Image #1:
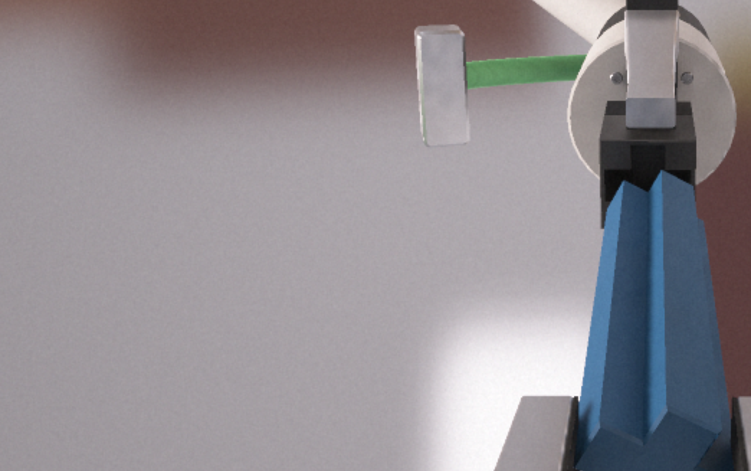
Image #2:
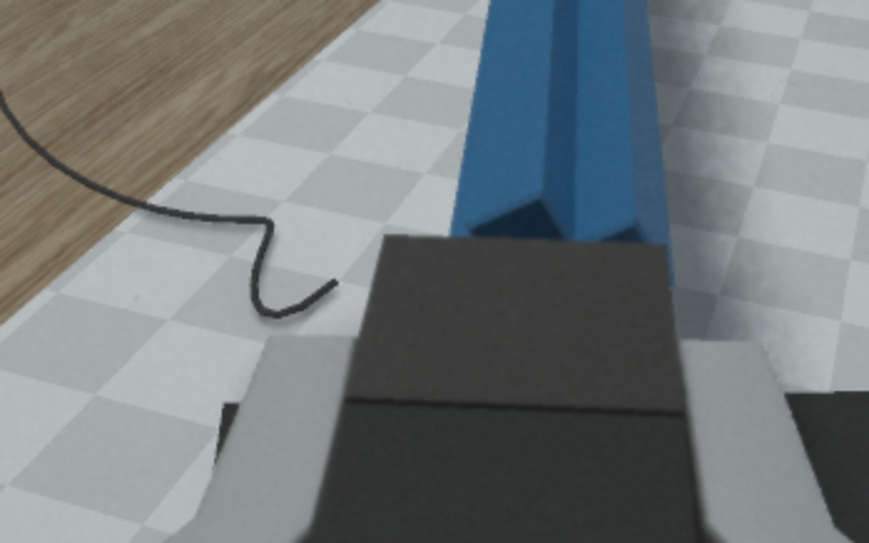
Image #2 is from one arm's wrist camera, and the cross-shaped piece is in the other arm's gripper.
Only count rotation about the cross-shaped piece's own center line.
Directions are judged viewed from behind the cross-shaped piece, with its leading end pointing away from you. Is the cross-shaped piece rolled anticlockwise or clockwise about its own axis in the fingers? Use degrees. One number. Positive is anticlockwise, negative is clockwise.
-29

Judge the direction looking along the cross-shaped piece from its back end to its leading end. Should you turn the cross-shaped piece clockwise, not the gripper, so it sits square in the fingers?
no

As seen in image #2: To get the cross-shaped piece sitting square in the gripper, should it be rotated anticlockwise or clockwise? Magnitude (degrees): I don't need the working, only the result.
29 degrees clockwise

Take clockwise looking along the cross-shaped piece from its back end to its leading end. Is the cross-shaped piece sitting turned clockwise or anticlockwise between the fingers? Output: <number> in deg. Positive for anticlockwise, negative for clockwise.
-29

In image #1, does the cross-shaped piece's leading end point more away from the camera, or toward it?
away
